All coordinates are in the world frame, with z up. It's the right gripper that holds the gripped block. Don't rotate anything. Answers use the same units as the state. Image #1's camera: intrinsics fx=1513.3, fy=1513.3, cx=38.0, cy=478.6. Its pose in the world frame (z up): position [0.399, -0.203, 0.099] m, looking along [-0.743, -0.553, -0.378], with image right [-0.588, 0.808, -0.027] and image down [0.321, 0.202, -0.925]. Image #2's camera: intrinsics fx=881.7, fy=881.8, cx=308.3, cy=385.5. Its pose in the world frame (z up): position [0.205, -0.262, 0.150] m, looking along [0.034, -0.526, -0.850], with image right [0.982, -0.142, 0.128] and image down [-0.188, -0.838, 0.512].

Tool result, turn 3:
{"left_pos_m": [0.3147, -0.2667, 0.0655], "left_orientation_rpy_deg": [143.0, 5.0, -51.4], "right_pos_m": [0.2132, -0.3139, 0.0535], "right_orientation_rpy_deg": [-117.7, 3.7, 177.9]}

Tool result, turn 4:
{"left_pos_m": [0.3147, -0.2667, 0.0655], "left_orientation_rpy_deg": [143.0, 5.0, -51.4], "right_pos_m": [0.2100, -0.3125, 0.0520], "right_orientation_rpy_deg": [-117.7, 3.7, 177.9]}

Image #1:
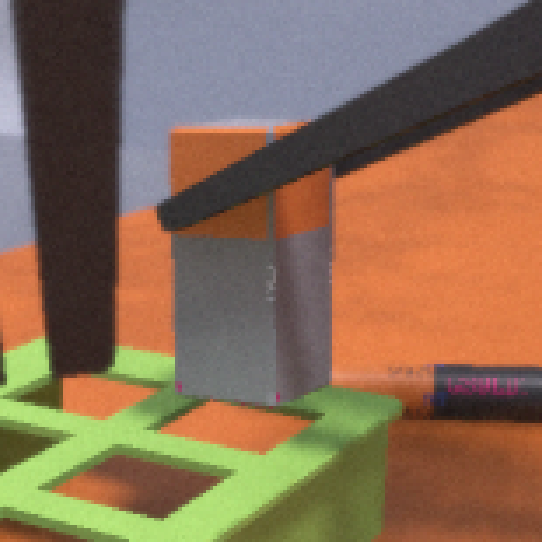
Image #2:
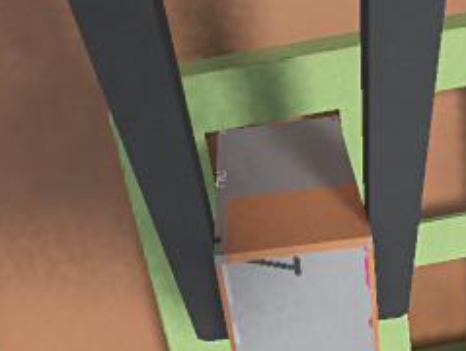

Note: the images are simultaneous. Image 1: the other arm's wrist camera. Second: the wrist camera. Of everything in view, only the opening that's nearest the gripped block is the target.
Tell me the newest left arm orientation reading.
[143.0, 5.0, -51.4]
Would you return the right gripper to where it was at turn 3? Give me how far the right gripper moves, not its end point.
[0.0032, -0.0014, 0.0015]
